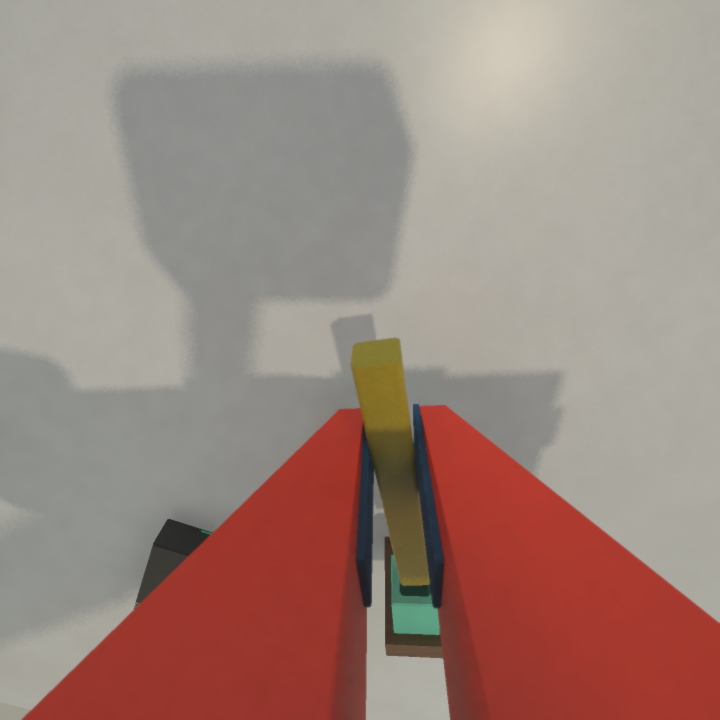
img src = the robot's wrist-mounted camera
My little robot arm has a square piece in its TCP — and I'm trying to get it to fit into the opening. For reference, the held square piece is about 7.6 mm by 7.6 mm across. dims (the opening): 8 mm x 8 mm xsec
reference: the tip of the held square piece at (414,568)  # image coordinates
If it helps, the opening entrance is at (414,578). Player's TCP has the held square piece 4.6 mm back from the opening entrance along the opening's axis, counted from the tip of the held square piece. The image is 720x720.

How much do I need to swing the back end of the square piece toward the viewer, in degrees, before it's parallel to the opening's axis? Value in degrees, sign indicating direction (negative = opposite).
-1
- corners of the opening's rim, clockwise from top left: (398,562), (428,562), (431,596), (399,595)
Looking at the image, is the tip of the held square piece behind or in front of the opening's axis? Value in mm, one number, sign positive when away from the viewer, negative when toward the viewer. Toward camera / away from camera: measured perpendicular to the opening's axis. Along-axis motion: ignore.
0.1
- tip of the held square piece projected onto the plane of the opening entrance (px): (414,577)
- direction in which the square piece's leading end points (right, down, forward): [0.17, 0.84, 0.52]
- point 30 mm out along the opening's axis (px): (414,508)
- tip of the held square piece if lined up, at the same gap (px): (414,569)
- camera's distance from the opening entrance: 10.5 cm
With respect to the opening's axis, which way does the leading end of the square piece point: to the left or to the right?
right
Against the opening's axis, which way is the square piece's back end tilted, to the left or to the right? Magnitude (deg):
5° left
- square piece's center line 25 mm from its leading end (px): (403,510)
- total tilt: 5°
